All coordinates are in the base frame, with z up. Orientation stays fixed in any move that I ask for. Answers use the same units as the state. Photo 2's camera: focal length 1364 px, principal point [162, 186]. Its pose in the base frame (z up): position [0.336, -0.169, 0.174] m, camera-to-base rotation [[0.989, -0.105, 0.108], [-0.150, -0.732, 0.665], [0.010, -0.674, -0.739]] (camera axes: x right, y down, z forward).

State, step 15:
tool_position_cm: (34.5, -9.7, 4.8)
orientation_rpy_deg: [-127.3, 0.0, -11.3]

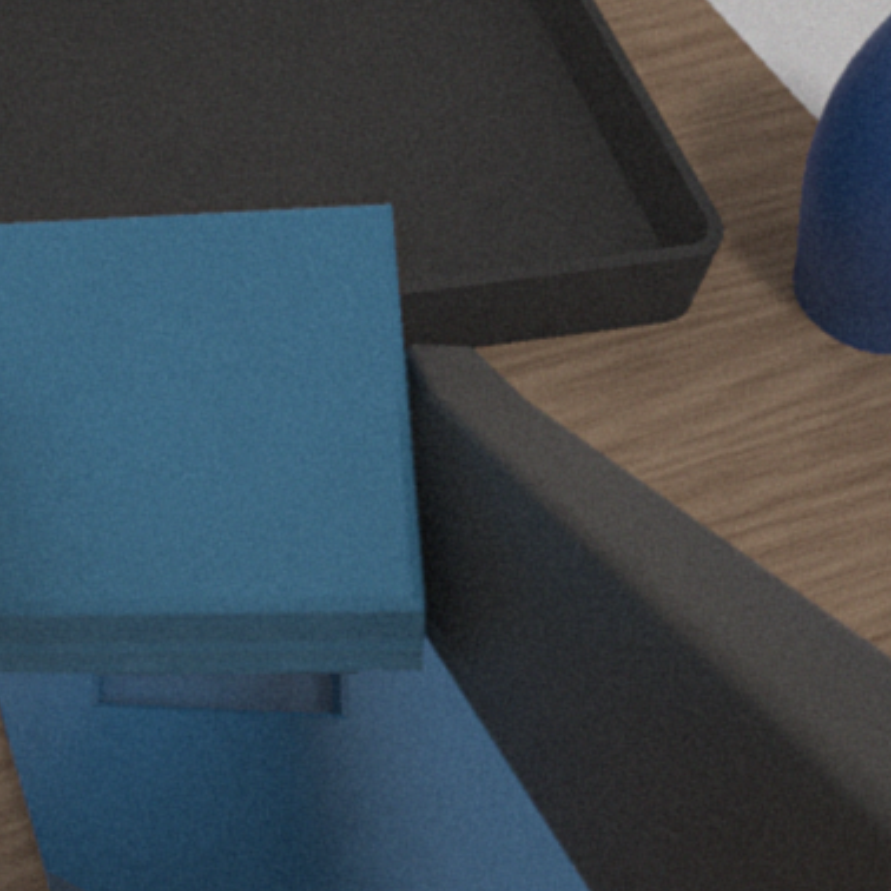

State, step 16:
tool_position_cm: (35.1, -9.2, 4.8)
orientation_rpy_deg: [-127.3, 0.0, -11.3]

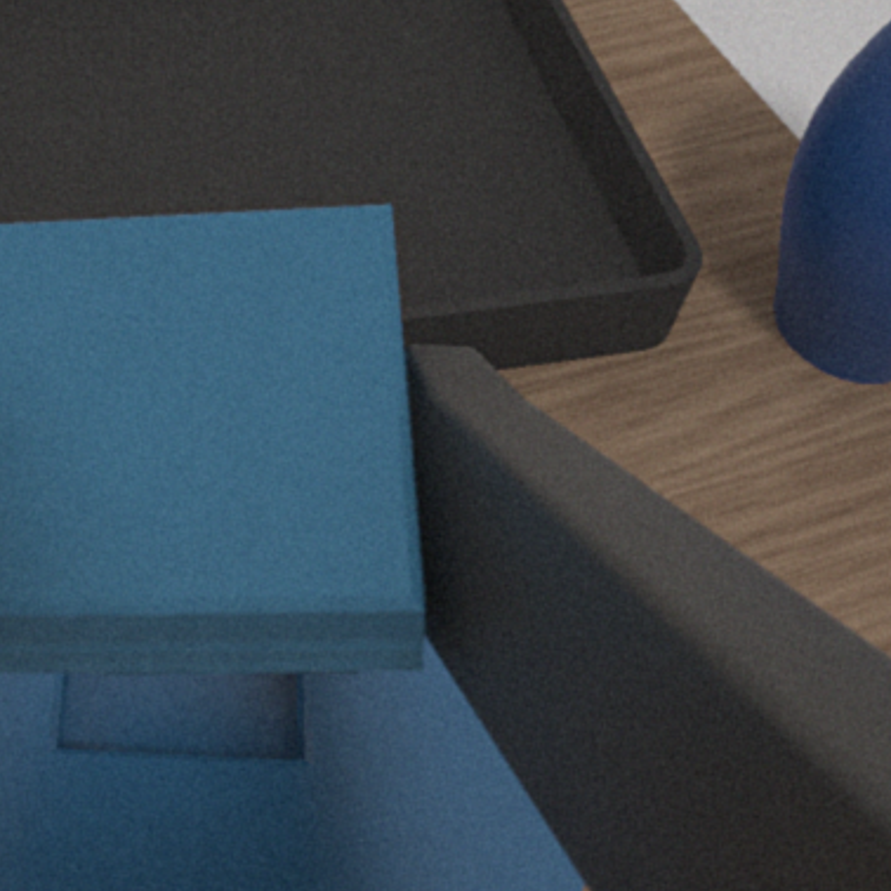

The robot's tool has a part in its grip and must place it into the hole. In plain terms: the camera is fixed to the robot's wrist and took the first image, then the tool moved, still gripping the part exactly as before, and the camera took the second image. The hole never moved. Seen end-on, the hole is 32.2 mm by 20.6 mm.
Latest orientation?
[-127.3, 0.0, -11.3]
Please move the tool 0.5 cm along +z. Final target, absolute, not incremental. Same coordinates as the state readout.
(35.1, -9.2, 5.3)
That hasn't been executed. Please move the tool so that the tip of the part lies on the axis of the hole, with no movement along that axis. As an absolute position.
(34.6, -9.3, 4.8)
